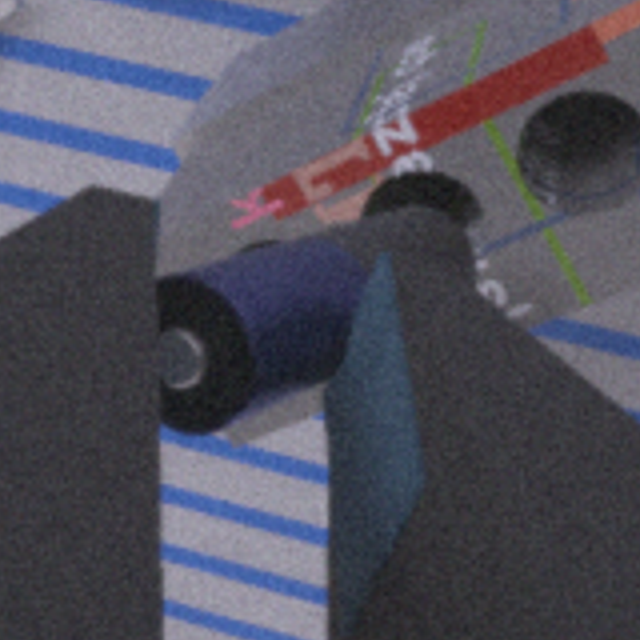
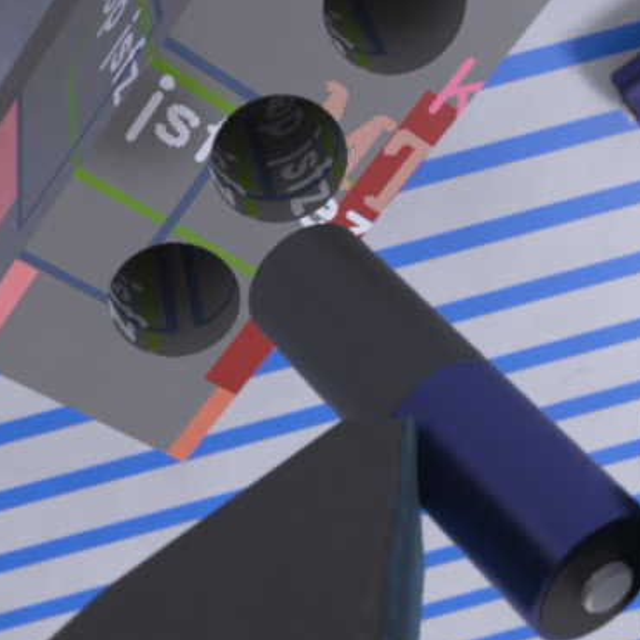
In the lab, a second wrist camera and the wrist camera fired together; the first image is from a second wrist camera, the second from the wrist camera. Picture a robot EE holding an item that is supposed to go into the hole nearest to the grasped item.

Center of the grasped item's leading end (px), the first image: x=418, y=268
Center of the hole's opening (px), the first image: x=422, y=228
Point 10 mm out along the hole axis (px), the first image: x=413, y=260
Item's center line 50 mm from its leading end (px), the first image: x=183, y=356
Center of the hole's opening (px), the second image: x=279, y=160
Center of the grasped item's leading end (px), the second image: x=306, y=281
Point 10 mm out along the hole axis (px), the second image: x=291, y=201
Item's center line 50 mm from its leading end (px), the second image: x=601, y=582
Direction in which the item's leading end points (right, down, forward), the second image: [-0.54, -0.61, 0.58]
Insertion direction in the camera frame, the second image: [-0.20, -0.62, 0.76]
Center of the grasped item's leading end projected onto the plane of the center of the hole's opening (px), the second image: x=280, y=192
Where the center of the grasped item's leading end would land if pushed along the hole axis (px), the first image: x=435, y=201
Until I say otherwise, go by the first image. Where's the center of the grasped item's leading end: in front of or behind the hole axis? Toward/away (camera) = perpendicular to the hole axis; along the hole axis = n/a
In front
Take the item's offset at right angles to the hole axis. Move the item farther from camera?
Yes
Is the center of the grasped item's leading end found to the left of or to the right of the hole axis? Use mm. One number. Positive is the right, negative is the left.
0.8
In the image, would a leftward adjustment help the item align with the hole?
Yes
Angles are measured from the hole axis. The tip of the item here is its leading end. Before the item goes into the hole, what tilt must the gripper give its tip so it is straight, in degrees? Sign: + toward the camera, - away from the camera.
+10°
